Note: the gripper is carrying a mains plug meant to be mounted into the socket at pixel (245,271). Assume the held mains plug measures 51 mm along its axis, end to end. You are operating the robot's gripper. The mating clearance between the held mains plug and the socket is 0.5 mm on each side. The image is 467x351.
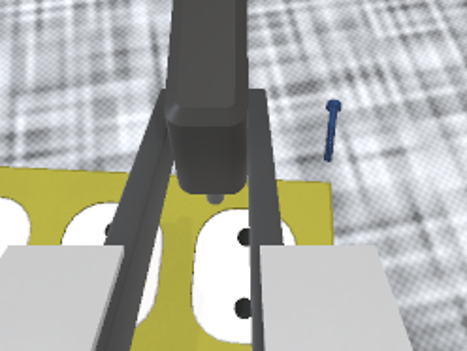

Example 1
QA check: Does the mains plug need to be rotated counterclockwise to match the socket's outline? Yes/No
No
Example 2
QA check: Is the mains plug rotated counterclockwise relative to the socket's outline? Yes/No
Yes
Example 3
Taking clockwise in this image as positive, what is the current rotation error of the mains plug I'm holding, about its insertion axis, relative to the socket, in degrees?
-2.5°
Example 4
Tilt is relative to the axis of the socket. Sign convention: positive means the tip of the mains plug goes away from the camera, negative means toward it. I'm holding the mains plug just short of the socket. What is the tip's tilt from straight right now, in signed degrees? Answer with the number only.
2.0
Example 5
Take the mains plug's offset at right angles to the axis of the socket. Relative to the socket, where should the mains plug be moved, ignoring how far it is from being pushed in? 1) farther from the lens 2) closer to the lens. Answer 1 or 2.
2
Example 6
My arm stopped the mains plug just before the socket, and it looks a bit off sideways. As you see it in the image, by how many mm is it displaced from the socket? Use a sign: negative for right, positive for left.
+8.1 mm
